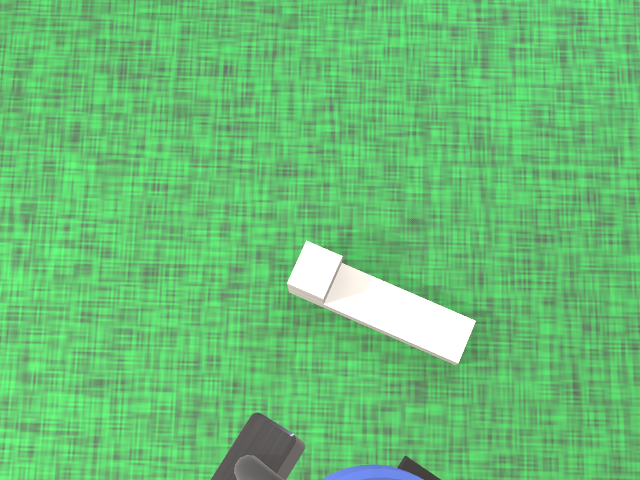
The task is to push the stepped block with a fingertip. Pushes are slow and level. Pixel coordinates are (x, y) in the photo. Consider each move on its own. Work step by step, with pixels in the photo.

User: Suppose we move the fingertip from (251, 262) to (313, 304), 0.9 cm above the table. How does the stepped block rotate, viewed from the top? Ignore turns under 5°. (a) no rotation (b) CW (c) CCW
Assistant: Center of mass: (364, 297)
Looking along the push, its line passes 2.7 cm right of the center of mass.
Pushing on the right turns it counterclockwise.
Answer: c

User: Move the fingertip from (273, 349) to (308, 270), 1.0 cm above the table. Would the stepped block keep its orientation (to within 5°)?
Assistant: Center of mass: (364, 297)
Looking along the push, its line passes 4.9 cm left of the center of mass.
Pushing on the left turns it clockwise.
Answer: No

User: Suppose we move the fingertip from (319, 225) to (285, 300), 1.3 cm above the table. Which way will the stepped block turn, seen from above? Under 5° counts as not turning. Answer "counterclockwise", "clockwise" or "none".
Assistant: Center of mass: (364, 297)
Looking along the push, its line passes 5.6 cm right of the center of mass.
Pushing on the right turns it counterclockwise.
Answer: counterclockwise

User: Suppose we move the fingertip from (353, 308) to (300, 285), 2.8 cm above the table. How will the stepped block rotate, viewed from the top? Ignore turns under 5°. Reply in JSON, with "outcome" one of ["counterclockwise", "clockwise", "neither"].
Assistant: Center of mass: (364, 297)
Looking along the push, its line passes 1.3 cm left of the center of mass.
Pushing on the left turns it clockwise.
Answer: {"outcome": "clockwise"}

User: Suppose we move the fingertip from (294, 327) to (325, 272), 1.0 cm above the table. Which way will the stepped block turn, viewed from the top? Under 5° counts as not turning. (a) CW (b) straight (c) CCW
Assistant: Center of mass: (364, 297)
Looking along the push, its line passes 3.7 cm left of the center of mass.
Pushing on the left turns it clockwise.
Answer: a

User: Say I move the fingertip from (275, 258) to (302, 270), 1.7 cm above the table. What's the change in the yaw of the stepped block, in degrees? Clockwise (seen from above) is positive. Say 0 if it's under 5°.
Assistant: Center of mass: (364, 297)
The line of the push goes through the center of mass.
That leaves almost no lever to turn it.
Answer: 0
